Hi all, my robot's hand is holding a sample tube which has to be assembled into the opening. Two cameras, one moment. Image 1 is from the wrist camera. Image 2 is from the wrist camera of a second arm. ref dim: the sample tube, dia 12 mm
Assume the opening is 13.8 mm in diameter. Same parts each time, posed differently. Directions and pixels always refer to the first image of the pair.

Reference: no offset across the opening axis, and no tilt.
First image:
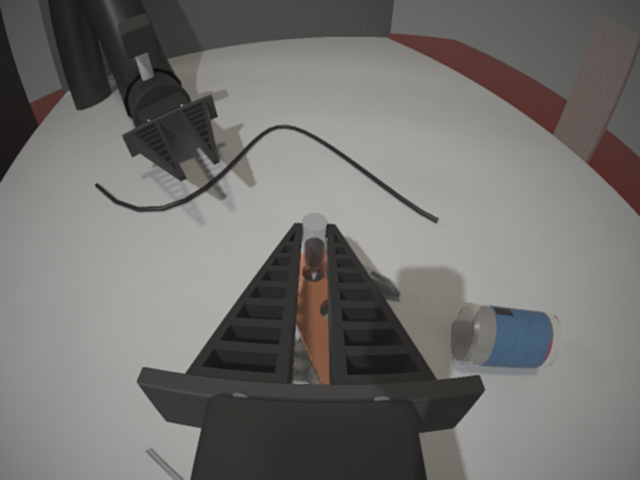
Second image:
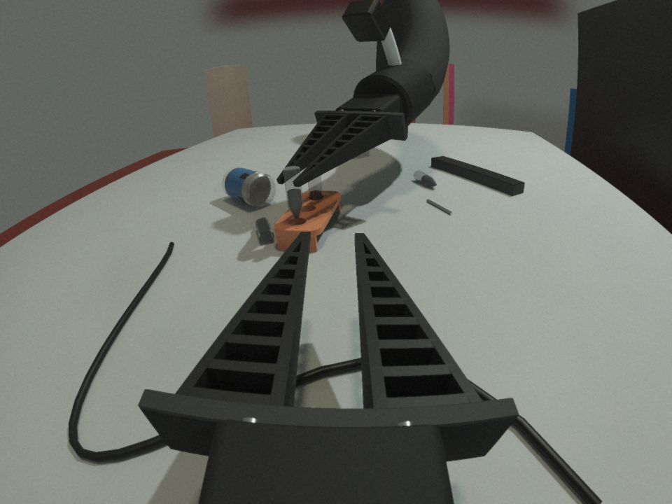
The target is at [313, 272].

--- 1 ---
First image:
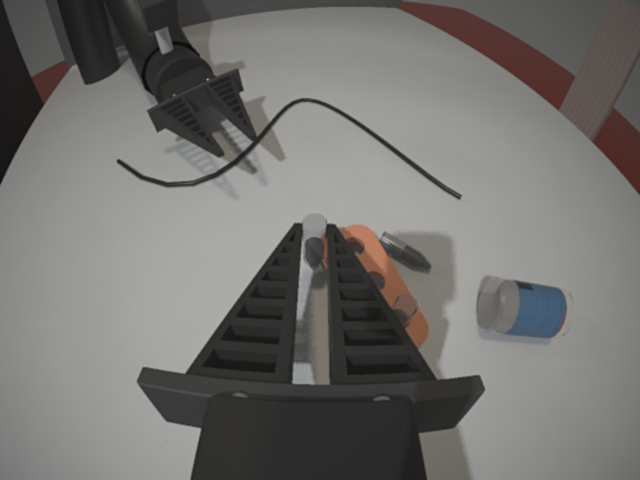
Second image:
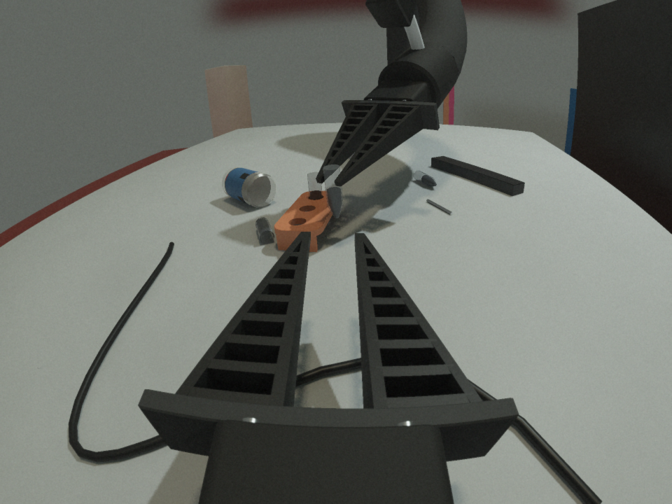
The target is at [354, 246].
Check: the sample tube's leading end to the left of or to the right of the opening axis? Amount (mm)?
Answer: 21.9 mm left

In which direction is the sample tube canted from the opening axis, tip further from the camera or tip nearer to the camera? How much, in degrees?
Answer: 4 degrees nearer

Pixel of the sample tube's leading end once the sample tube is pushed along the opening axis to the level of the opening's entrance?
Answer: [314, 269]

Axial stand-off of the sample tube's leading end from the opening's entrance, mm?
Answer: 1.5 mm

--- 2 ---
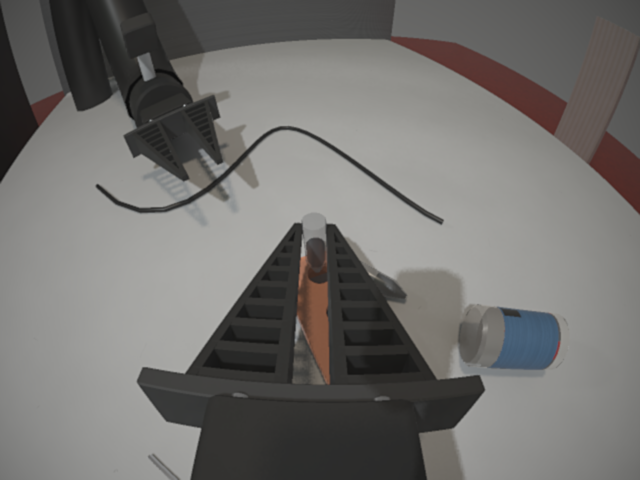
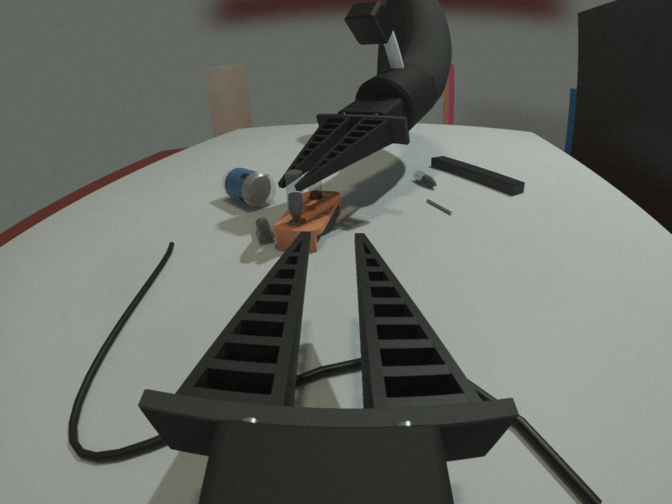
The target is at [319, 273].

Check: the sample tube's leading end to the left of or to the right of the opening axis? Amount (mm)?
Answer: 1.2 mm left

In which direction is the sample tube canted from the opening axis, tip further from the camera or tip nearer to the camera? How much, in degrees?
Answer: 0 degrees

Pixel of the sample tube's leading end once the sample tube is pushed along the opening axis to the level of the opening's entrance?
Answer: [317, 270]

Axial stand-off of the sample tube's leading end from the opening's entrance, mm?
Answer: 0.2 mm

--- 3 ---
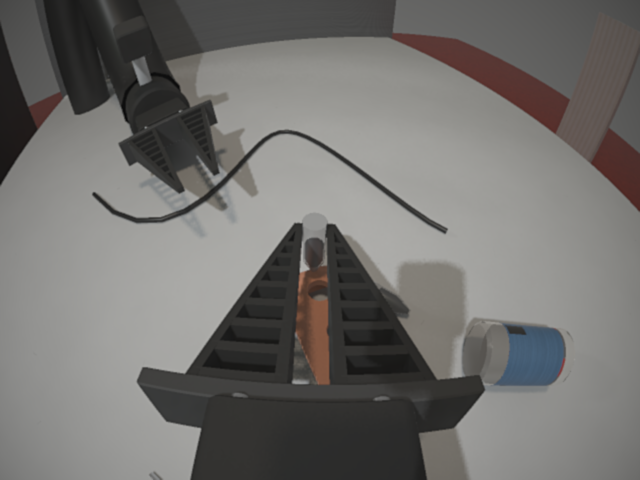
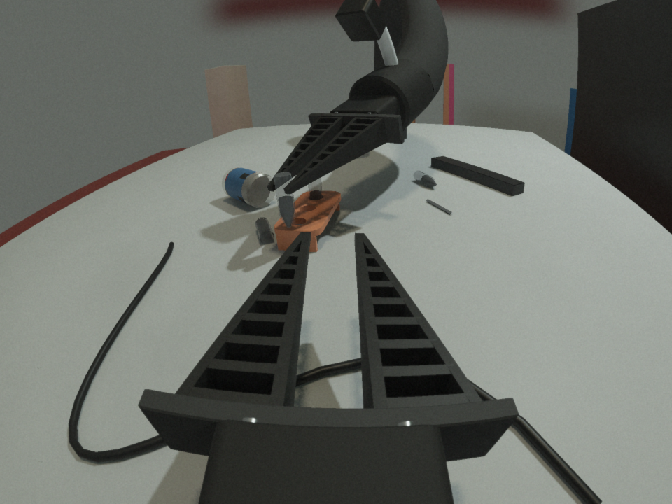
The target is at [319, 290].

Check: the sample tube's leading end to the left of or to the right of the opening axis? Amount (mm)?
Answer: 3.7 mm left

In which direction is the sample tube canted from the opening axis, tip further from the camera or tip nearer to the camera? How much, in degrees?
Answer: 0 degrees

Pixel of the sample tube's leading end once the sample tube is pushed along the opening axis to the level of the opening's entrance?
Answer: [313, 271]

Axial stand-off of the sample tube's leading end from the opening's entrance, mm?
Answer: 1.3 mm

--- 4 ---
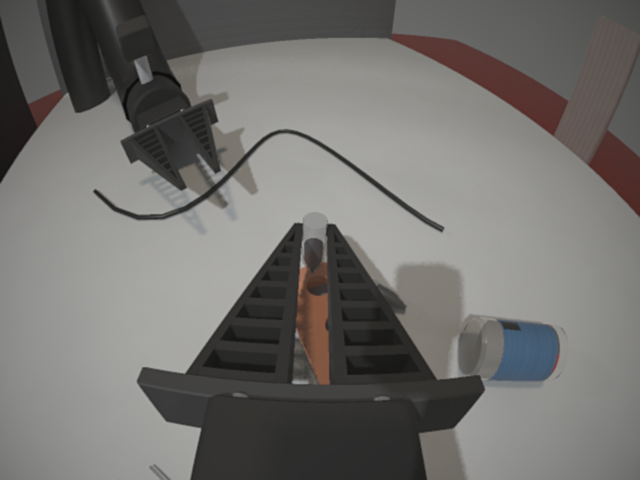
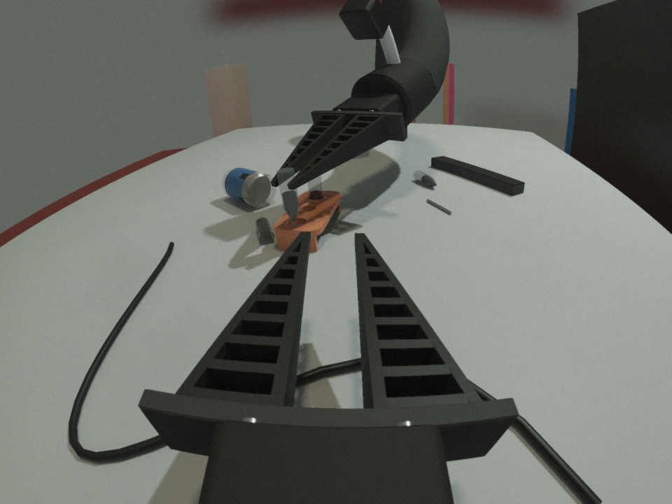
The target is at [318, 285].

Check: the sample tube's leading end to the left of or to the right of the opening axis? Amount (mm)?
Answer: 3.8 mm left

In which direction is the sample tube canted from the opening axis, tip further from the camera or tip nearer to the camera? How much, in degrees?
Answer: 3 degrees nearer

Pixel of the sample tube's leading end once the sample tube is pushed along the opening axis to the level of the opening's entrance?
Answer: [312, 275]

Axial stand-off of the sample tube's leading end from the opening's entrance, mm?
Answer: 3.4 mm

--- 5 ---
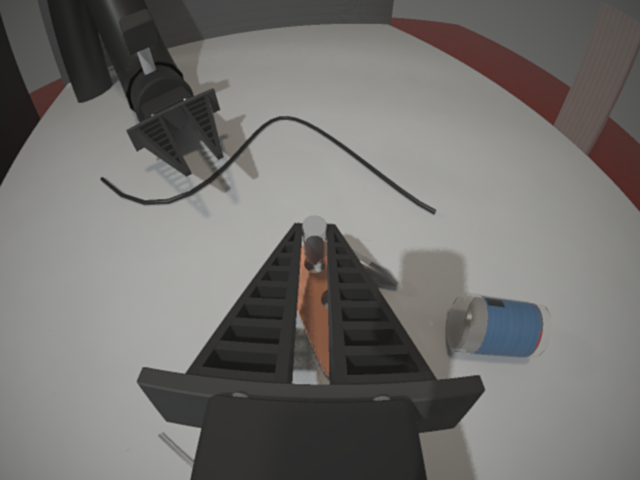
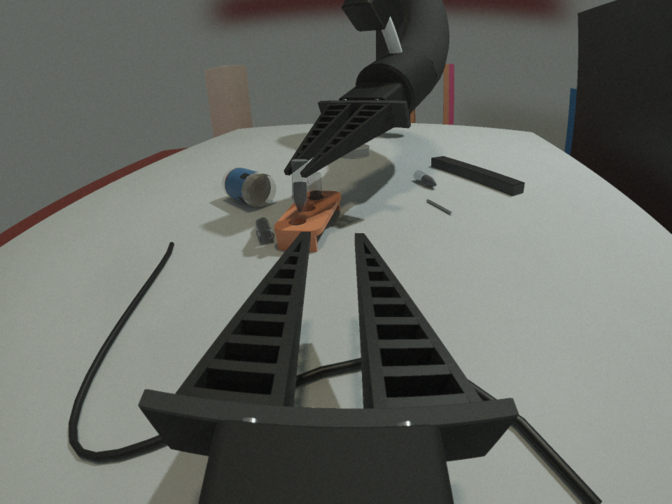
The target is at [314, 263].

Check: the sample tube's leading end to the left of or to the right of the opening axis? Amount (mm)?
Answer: 0.0 mm

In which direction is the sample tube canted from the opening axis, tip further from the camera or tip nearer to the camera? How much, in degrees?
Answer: 7 degrees further

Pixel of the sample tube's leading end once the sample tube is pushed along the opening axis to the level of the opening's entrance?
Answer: [314, 268]

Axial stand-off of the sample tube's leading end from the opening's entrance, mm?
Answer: 6.2 mm
